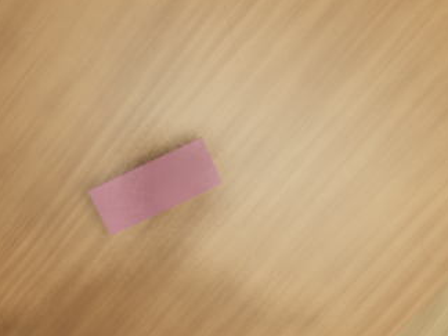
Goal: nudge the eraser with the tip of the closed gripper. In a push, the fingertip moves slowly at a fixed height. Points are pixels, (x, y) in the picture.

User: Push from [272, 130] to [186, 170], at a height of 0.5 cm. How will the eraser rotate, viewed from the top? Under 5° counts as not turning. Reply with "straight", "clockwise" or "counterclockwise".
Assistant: straight

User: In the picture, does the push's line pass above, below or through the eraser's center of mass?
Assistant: Through it

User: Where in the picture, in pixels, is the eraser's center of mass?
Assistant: [155, 186]

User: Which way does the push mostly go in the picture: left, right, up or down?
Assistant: left
